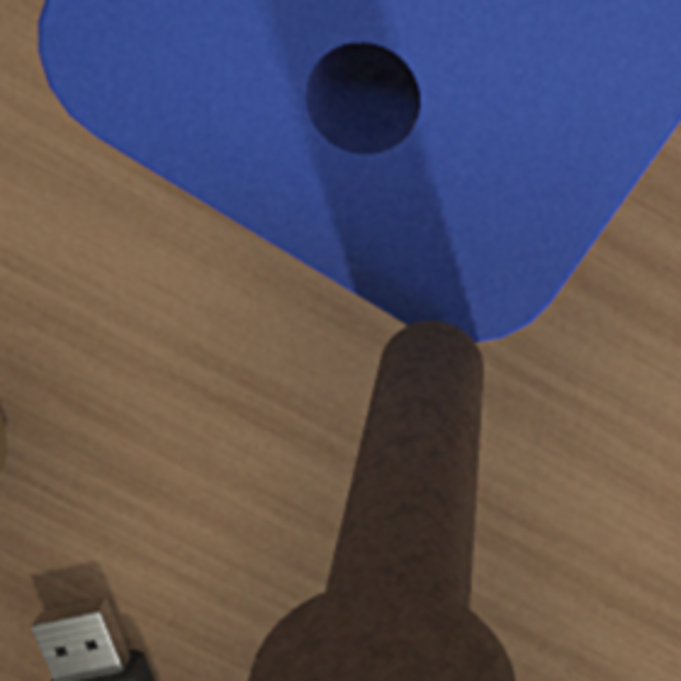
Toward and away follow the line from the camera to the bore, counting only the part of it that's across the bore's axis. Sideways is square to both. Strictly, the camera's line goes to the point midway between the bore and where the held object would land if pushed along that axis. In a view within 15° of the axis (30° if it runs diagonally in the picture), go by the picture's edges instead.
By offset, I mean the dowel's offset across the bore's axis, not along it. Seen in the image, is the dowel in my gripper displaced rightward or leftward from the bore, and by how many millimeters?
Rightward, 16.9 mm
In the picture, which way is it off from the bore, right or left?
right
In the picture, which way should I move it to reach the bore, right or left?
left
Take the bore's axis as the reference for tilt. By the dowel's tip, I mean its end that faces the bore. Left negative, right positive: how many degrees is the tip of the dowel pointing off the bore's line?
-2°
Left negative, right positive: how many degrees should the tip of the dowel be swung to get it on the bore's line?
2°
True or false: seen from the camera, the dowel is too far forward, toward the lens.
False
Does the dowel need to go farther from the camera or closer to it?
Closer to the camera, by 26.6 mm.
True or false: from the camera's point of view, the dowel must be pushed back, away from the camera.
False
